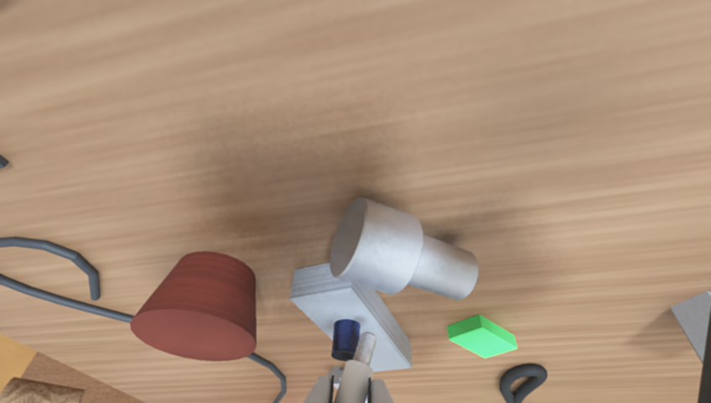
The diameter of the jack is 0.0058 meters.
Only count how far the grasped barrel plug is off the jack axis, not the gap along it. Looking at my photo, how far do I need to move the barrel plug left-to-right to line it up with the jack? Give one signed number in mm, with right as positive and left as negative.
-8.2 mm
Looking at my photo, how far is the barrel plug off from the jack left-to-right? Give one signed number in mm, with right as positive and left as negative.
+8.2 mm
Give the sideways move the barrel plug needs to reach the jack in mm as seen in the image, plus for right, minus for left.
-8.2 mm
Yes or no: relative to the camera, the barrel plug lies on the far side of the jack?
No
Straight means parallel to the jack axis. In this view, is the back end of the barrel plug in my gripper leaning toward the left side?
Yes
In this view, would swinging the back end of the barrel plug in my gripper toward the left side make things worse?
Yes
